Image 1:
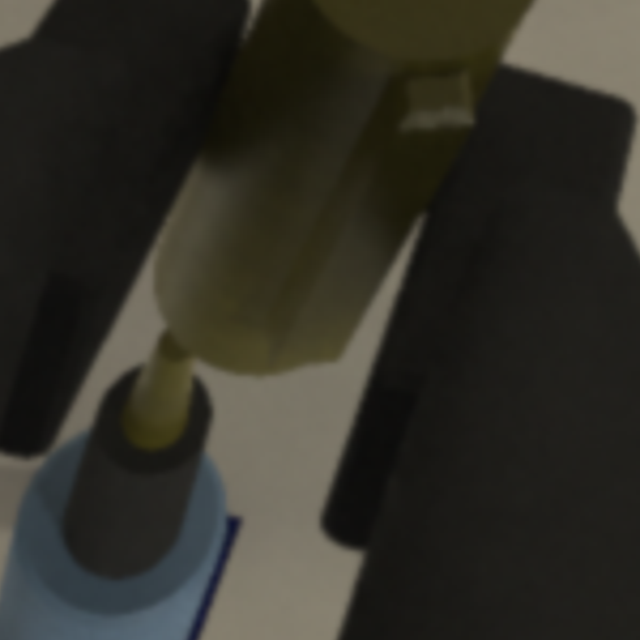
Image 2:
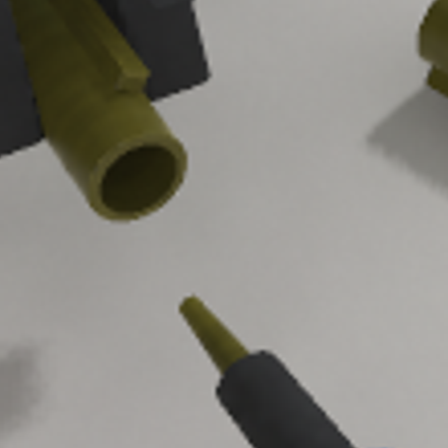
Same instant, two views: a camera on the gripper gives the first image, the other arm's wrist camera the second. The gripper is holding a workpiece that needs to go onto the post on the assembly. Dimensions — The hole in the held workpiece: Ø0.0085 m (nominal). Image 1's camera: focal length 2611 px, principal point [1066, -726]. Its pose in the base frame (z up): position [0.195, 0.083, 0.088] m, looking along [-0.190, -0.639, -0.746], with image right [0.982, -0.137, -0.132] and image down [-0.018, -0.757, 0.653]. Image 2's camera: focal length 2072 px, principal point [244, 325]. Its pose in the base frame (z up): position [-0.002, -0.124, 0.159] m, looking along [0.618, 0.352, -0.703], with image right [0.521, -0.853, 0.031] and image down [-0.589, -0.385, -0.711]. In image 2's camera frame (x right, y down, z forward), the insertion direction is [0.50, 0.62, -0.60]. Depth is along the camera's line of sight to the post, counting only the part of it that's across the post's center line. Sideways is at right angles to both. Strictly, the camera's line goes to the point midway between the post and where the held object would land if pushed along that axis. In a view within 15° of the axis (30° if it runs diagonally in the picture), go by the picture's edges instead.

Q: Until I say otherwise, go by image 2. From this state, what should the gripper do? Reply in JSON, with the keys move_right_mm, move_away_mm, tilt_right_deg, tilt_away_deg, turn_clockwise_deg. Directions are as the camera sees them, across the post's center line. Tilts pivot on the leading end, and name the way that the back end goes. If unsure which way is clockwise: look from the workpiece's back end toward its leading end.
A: {"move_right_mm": -3.8, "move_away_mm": 0.3, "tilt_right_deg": -3, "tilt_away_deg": -1, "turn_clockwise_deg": 0}
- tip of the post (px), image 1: [177, 342]
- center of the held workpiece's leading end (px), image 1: [261, 272]
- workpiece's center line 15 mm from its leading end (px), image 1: [322, 147]
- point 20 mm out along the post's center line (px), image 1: [226, 184]
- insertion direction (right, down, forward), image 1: [-0.35, 0.67, 0.65]
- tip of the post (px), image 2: [189, 305]
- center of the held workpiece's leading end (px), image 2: [138, 179]
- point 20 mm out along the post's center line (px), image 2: [91, 182]
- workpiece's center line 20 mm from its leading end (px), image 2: [58, 65]
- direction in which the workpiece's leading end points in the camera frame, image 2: [0.45, 0.64, -0.62]
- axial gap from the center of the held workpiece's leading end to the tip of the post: 16.0 mm
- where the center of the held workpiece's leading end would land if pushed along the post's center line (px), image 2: [219, 278]
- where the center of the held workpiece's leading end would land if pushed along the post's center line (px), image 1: [219, 393]
